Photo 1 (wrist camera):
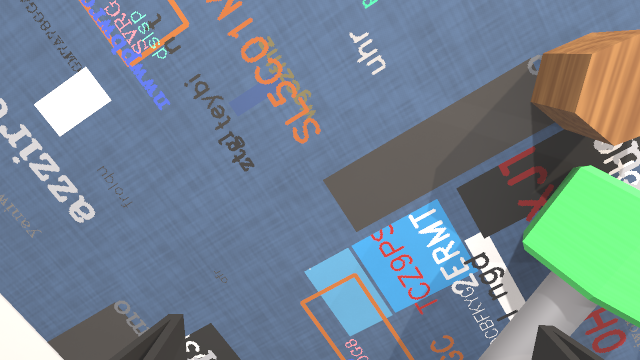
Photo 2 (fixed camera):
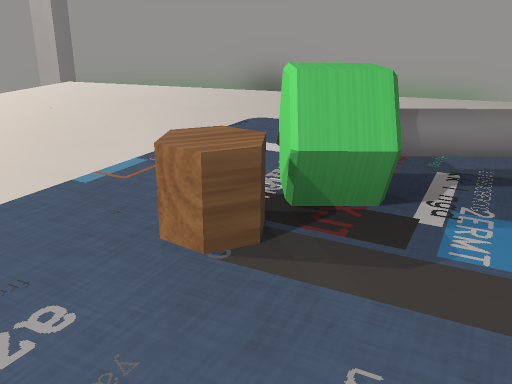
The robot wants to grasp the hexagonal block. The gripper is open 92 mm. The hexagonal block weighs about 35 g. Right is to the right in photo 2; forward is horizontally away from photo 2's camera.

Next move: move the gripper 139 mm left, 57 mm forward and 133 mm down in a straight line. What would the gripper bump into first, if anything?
The hexagonal block
